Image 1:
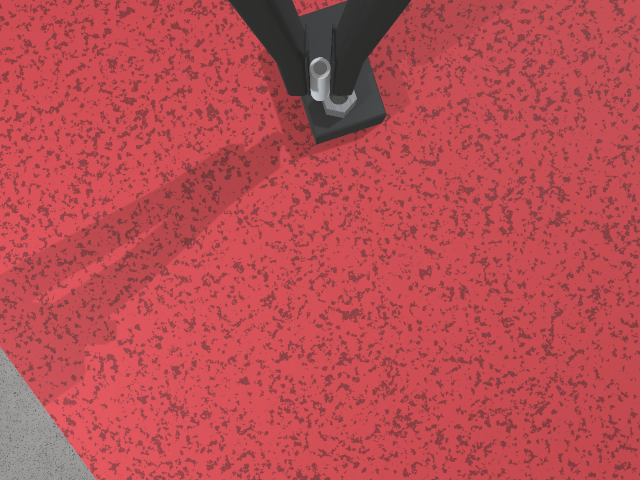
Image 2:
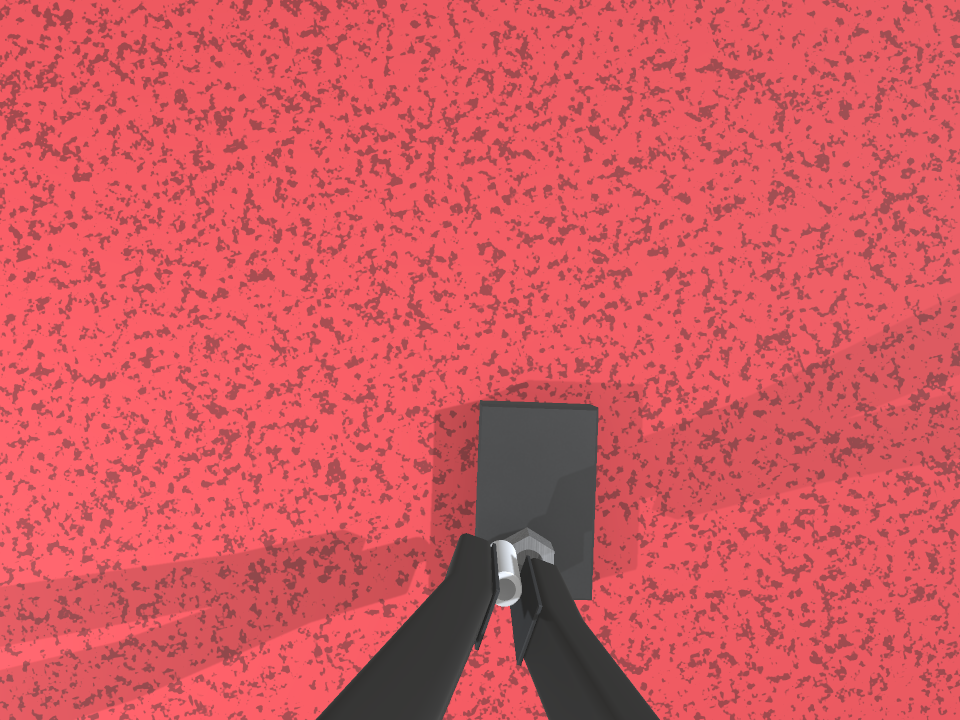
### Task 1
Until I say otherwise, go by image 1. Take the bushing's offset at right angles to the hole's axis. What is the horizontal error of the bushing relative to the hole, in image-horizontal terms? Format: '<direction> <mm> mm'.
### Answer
left 9.9 mm
